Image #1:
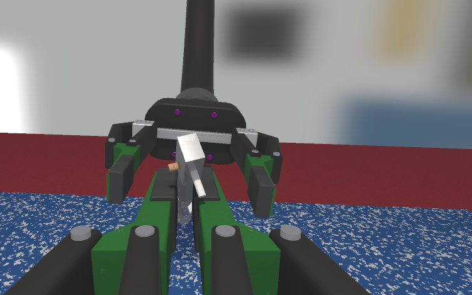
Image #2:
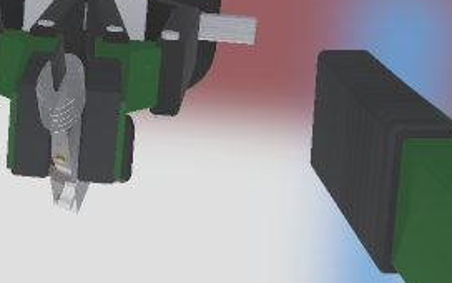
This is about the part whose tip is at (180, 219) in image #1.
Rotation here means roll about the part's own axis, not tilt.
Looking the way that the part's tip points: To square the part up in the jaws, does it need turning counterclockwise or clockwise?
clockwise
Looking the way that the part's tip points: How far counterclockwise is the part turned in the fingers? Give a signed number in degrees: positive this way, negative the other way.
17
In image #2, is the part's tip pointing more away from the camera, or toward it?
toward
